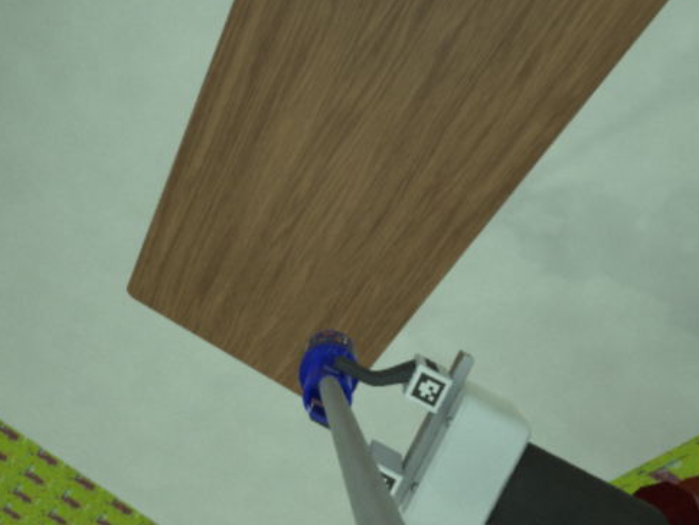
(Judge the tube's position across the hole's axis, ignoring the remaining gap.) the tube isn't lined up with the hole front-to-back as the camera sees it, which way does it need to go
back, away from the camera
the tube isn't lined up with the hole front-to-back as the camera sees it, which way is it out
forward, toward the camera
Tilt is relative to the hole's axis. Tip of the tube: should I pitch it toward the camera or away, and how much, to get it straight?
Toward, 6°
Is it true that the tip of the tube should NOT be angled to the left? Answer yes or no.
yes
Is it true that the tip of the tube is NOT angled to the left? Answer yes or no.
no
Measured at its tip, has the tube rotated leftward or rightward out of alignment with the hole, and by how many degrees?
Leftward, 6°
